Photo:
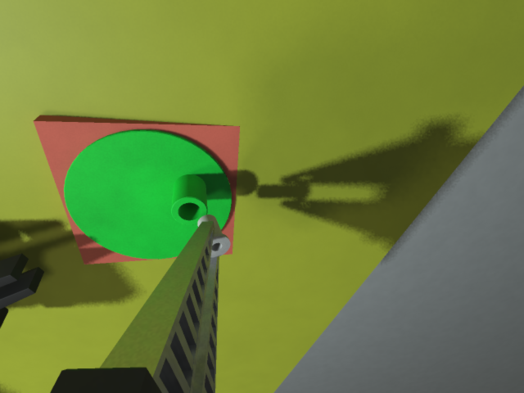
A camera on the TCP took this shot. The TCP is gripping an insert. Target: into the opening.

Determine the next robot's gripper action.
Tilt the insert's tail end 12 degrees to the left, pivoting on its tip. Shift the insert 9 mm to the left and 6 mm nearer to the camera. Then guide it straight in.
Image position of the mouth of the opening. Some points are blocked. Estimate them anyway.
(189, 211)
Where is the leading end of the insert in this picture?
(207, 222)
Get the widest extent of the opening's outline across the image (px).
23 px
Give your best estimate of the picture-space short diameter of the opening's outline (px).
18 px
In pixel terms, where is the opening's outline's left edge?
(177, 212)
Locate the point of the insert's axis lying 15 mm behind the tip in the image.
(214, 240)
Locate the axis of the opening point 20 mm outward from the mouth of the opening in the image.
(189, 238)
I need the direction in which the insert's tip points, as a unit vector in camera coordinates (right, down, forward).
[-0.38, -0.55, 0.74]
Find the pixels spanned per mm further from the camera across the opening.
1.5
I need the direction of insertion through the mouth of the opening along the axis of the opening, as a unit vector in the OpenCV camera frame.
[-0.19, -0.57, 0.80]
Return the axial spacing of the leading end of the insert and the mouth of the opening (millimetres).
2 mm
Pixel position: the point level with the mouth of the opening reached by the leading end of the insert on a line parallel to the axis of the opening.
(206, 219)
